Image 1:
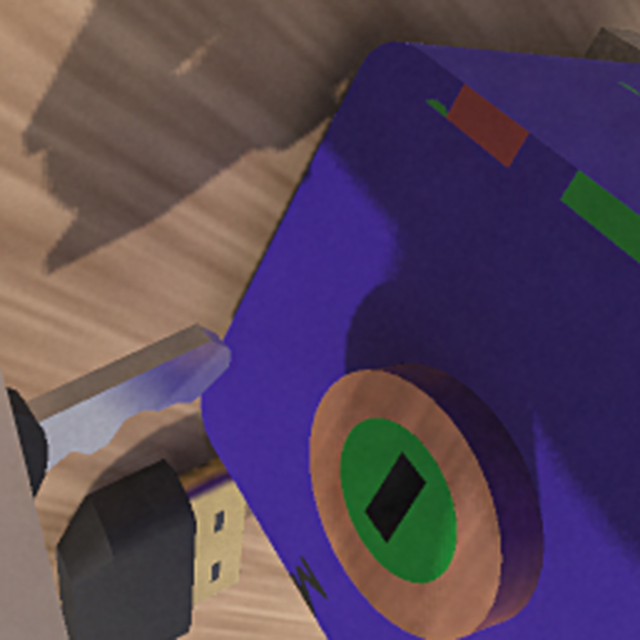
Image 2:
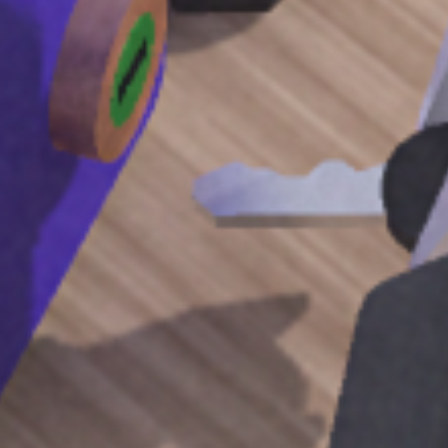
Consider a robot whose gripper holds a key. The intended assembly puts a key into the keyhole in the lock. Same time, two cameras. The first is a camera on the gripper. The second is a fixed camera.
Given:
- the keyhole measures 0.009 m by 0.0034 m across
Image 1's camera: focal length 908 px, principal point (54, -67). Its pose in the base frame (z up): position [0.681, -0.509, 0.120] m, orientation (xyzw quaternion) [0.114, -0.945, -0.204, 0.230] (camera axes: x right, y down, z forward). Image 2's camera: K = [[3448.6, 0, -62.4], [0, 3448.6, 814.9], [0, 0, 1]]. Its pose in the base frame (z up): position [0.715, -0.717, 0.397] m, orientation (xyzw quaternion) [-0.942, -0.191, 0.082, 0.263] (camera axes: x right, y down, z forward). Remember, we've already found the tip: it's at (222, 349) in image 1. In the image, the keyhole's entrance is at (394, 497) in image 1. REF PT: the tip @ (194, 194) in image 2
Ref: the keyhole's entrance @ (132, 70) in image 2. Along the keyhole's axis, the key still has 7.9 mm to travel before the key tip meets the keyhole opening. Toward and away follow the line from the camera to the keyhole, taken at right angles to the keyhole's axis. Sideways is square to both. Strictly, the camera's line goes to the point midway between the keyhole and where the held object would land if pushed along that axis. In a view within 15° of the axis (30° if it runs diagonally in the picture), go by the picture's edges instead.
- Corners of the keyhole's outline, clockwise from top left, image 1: (402, 451), (427, 482), (387, 543), (364, 511)
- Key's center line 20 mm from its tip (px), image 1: (71, 423)
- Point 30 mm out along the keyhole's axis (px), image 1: (151, 561)
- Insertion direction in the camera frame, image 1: [0.87, 0.12, 0.48]
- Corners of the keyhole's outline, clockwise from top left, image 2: (146, 35), (146, 54), (118, 105), (118, 85)
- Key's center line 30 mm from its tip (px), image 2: (431, 192)
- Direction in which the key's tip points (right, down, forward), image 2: [-0.98, -0.03, 0.20]
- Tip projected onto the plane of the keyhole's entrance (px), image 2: (135, 177)
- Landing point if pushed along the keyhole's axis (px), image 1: (274, 343)

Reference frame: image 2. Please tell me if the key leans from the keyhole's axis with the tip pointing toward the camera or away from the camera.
Toward

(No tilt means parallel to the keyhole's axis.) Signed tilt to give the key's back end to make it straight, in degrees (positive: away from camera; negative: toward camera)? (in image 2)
-7°

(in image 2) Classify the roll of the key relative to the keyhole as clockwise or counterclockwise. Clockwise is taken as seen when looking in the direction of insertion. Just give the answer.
Counterclockwise

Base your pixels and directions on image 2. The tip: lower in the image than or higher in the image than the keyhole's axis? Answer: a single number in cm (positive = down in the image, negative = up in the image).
1.26

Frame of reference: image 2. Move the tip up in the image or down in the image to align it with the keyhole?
Up

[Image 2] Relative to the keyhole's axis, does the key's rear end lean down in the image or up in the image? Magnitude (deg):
Up, 16°

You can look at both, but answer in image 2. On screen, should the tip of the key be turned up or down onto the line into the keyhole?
up

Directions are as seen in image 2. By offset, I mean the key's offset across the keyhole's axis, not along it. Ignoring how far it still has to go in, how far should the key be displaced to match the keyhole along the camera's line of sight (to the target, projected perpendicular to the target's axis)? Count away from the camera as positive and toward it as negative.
-15.8 mm
